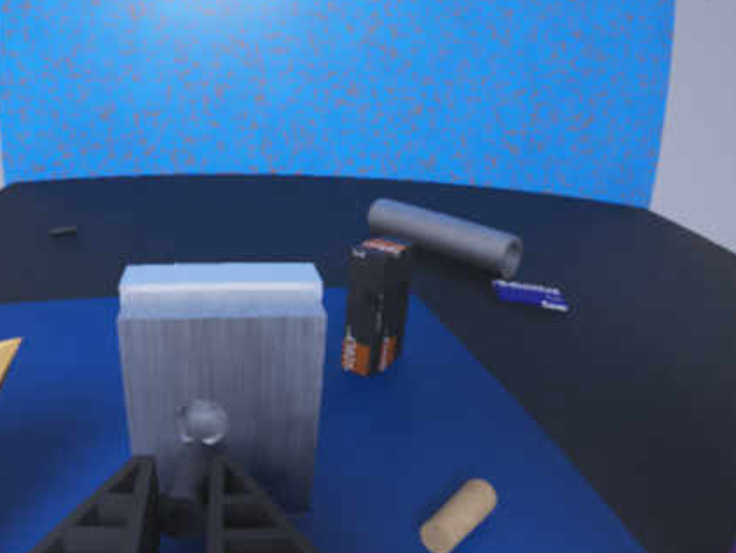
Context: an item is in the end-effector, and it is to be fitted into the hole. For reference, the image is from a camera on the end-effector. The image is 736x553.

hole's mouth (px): (200, 423)
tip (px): (198, 456)
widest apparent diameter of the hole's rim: 47 px
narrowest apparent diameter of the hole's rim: 39 px
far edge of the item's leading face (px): (197, 471)
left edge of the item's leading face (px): (178, 453)
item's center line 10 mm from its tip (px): (190, 486)
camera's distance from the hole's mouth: 13.5 cm
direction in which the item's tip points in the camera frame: [0.07, -0.48, 0.87]
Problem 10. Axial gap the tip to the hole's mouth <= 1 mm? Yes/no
no
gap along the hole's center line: 12.4 mm
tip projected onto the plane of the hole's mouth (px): (198, 423)
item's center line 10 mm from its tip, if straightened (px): (197, 486)
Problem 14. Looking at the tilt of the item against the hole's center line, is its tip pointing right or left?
right
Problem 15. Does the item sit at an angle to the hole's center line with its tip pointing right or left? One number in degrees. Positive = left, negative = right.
-8
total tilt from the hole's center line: 8°
